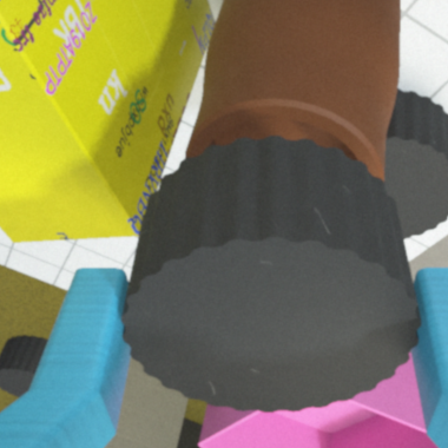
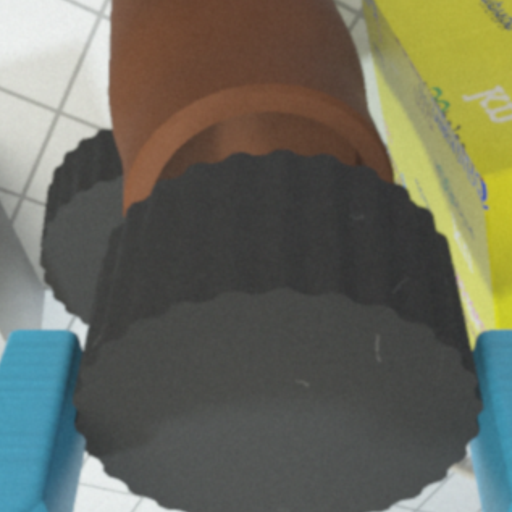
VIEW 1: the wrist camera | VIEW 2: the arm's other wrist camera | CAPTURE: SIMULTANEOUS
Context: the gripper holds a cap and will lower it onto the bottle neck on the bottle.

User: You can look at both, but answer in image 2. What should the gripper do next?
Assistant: Swing the cap's back end 9° to the right and 4° toward the viewer, pivoting on its leading end. Move the cap 1.9 mm toward the viewer. Then slide it straight on.
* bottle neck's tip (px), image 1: [282, 182]
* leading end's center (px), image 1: [271, 240]
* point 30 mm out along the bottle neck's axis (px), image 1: [263, 283]
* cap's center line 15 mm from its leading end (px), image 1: [271, 293]
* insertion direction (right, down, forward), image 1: [0.14, -0.78, 0.61]
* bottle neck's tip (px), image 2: [262, 213]
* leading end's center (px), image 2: [277, 292]
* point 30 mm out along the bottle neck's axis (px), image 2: [287, 327]
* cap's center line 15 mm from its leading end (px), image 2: [277, 364]
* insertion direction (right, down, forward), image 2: [-0.14, -0.65, 0.75]
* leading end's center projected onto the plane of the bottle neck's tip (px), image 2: [262, 222]
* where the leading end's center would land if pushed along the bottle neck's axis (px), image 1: [282, 177]
